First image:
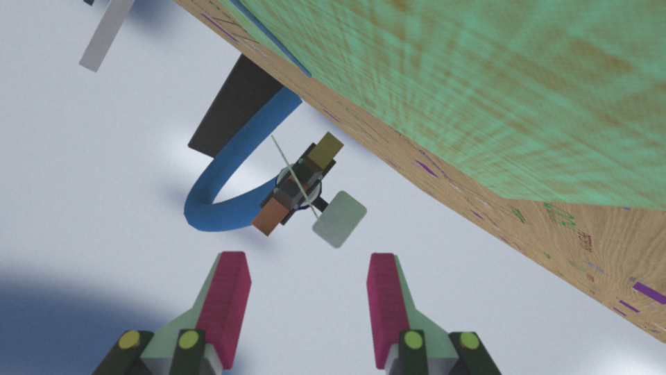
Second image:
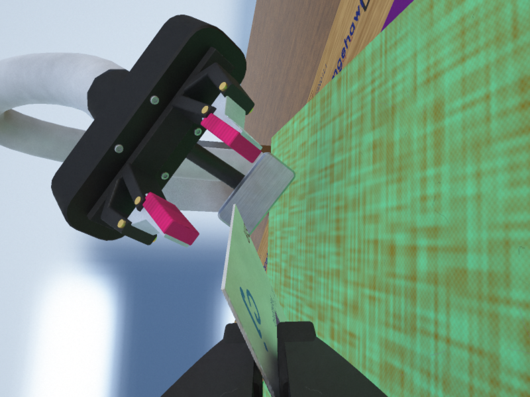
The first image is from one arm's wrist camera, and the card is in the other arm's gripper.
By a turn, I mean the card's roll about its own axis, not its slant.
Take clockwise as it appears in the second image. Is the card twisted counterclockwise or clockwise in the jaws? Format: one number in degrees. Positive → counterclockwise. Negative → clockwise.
21
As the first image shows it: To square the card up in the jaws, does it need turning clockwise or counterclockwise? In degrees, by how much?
Counterclockwise, 21°
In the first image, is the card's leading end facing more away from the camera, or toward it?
Toward
